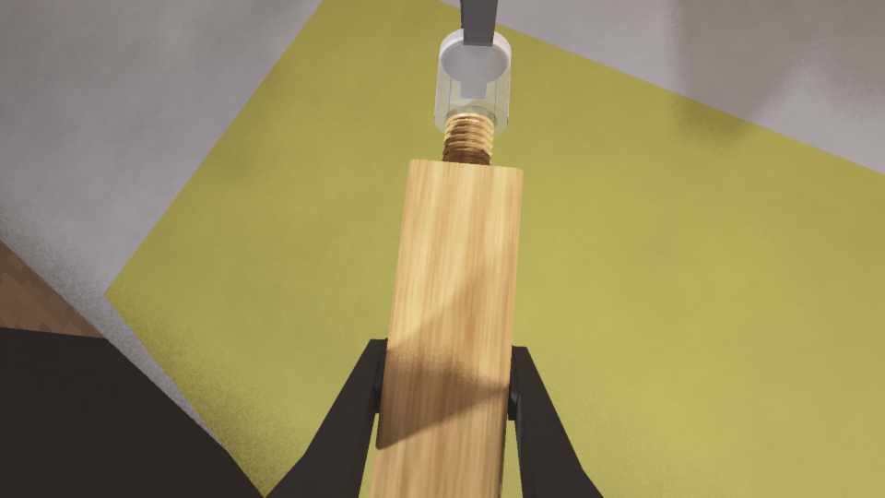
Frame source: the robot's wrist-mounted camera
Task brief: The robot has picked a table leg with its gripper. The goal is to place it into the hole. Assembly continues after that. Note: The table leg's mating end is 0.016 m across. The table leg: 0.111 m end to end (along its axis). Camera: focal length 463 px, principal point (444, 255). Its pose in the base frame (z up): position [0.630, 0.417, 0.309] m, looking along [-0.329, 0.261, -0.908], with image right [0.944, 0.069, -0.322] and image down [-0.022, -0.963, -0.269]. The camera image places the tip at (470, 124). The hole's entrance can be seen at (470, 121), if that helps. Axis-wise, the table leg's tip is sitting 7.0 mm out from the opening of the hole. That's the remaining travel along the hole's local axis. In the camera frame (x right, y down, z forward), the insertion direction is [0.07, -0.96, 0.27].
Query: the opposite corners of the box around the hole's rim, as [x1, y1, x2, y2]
[447, 107, 494, 133]
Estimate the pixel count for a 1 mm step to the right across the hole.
2.9
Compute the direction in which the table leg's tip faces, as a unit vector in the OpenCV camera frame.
[0.10, -0.96, 0.26]
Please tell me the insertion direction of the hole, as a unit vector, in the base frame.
[0.00, 1.00, 0.00]
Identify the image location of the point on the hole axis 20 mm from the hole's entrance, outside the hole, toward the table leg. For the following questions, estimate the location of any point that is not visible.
(467, 174)
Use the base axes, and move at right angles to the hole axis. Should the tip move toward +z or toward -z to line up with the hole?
-z
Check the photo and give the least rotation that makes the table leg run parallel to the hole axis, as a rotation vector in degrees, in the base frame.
[0, 0, 1]
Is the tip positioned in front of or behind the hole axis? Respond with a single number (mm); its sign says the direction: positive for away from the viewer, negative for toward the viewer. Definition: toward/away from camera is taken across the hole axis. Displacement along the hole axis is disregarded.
-9.4
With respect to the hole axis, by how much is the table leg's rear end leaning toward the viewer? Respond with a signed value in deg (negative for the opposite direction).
0
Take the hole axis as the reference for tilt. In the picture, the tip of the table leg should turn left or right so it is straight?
left
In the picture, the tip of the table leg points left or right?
right
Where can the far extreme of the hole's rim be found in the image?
(470, 133)
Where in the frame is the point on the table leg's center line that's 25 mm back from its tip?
(463, 195)
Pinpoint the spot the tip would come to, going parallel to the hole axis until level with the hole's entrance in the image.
(471, 105)
